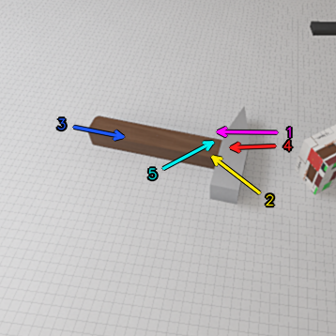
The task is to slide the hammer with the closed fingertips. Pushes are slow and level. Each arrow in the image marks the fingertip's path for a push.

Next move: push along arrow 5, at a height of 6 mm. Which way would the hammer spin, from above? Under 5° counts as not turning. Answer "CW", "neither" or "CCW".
CW
